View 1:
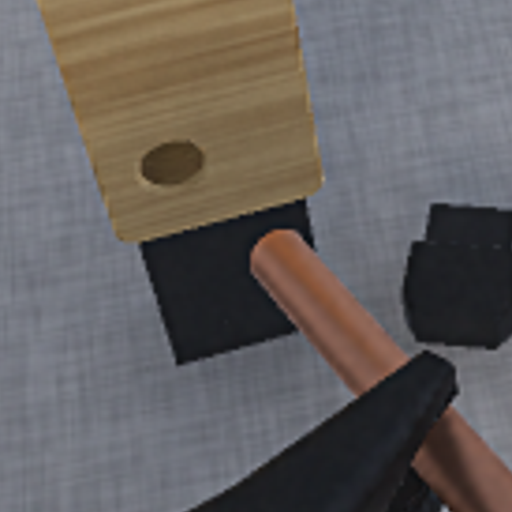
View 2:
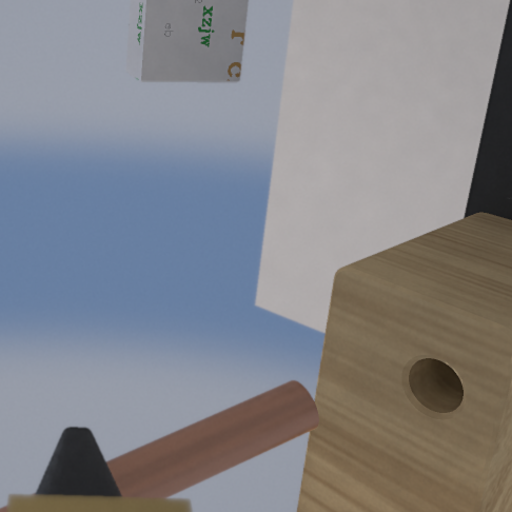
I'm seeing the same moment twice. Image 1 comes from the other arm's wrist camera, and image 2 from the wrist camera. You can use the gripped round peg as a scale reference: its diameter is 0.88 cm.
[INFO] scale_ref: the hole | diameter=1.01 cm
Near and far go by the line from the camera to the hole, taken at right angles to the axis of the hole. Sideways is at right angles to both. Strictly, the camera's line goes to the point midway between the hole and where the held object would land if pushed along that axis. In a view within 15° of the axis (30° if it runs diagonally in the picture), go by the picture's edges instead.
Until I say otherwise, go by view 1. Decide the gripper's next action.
Swing the gripped round peg's rear end 16° to the left and 13° away from the viewer, pivoting on its leading end. Shift the gripped round peg 12 mm to the left and 1 mm away from the viewer. Then slide it straight in.
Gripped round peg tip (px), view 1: [276, 255]
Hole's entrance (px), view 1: [173, 168]
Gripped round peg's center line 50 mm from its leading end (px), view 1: [455, 462]
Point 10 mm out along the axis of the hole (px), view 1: [184, 215]
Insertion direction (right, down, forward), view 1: [-0.28, -0.68, 0.68]
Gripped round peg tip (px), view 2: [302, 404]
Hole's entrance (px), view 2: [432, 387]
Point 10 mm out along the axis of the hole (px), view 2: [404, 406]
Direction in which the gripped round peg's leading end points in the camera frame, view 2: [0.90, -0.29, 0.32]
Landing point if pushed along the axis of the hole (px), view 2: [373, 364]
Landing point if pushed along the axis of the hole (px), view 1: [245, 144]
